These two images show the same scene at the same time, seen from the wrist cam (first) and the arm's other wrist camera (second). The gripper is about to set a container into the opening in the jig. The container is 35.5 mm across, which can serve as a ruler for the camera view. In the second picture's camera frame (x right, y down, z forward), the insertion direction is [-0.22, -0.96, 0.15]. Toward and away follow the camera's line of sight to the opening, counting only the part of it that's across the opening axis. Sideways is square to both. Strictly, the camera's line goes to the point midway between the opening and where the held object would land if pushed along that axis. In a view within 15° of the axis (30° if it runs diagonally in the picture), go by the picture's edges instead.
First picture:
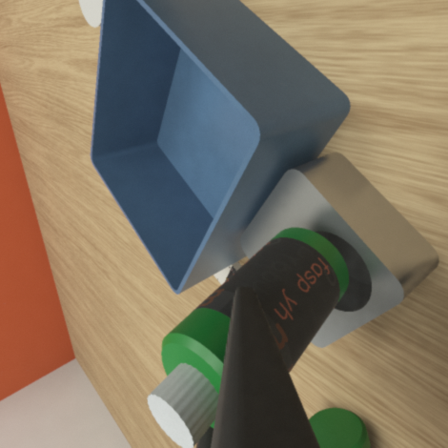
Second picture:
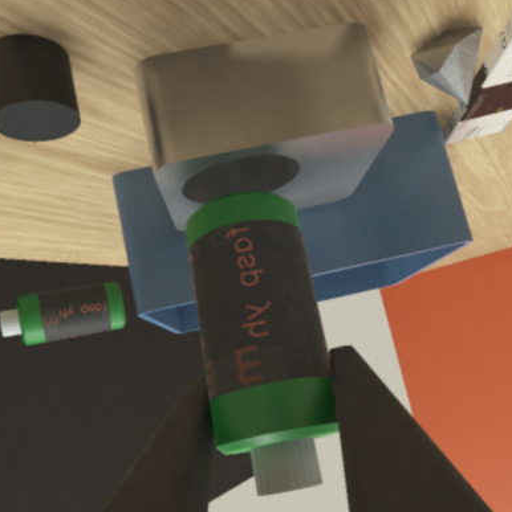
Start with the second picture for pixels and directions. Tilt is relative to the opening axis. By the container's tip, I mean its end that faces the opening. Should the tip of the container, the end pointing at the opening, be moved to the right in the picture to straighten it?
No

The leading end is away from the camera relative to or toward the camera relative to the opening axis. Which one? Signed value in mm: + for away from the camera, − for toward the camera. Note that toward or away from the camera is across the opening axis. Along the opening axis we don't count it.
+7.6

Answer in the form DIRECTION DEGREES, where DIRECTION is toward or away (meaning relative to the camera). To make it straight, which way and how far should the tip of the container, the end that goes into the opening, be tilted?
toward 11

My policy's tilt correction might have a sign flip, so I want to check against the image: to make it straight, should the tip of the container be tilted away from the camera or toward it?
The tip should be tilted toward the camera.
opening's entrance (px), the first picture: (331,271)
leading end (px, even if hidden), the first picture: (309,262)
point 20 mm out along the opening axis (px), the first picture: (301,292)
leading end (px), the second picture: (240,216)
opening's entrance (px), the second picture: (241,181)
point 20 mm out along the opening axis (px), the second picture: (256,243)
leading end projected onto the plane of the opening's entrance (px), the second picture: (234,191)
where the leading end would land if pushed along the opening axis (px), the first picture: (321,254)
